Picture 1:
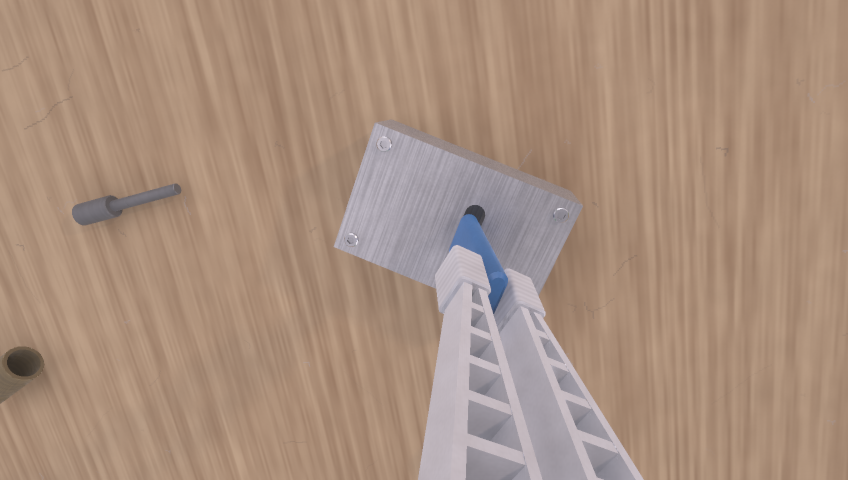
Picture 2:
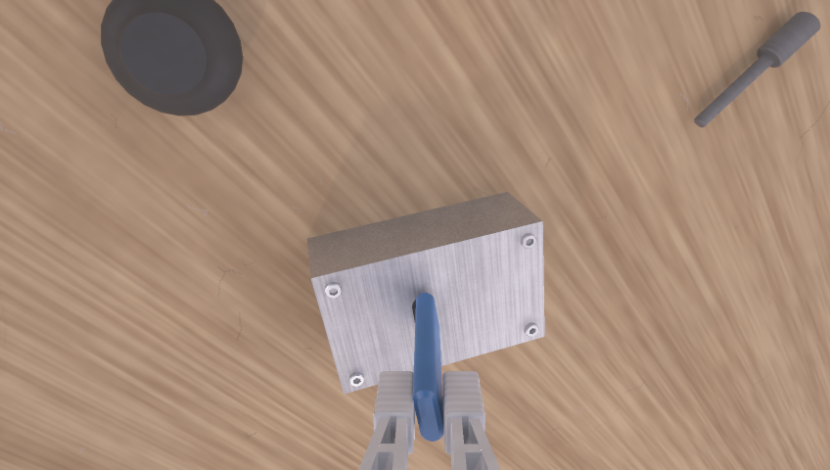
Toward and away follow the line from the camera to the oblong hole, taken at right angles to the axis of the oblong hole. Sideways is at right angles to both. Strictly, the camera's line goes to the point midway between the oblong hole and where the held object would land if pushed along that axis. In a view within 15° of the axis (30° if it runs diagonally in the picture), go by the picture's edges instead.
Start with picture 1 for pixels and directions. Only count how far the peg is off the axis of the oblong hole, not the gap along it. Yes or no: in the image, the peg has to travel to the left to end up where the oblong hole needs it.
No
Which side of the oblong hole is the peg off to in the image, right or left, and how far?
Left, 1.7 mm
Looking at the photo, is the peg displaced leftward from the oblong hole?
Yes
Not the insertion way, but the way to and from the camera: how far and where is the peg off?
2.5 mm too far from the camera
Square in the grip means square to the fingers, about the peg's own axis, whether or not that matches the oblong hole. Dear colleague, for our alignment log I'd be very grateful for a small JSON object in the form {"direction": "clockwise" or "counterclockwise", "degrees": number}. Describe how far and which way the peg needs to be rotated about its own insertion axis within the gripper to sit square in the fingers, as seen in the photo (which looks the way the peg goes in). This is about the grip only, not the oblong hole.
{"direction": "clockwise", "degrees": 9}
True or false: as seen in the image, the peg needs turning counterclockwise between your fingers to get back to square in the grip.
False
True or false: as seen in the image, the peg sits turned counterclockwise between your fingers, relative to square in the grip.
True
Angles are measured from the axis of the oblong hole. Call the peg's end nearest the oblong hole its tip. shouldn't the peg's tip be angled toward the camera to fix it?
no
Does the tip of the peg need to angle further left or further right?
Further right
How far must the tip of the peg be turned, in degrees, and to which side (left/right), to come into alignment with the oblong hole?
14 degrees, right
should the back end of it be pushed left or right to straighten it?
left
